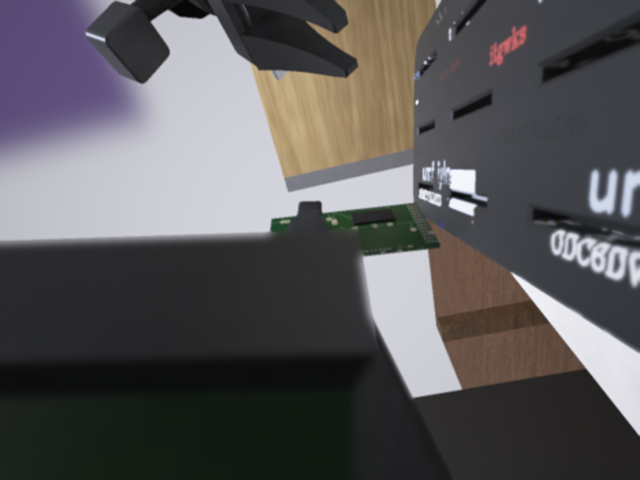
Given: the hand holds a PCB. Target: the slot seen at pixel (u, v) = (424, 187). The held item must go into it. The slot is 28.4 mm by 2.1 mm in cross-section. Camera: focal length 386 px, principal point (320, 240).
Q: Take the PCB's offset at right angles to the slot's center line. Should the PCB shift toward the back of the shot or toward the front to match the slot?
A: Toward the back
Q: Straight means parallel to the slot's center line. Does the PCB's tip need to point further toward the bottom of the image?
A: Yes
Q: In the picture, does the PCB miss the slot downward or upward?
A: It misses downward in the picture.
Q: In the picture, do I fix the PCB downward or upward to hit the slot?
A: Fix it upward in the picture.
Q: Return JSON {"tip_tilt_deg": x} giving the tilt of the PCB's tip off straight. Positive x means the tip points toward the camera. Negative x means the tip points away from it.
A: {"tip_tilt_deg": -3.1}
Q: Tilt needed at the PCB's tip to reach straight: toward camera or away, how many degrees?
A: Toward, 3.1°
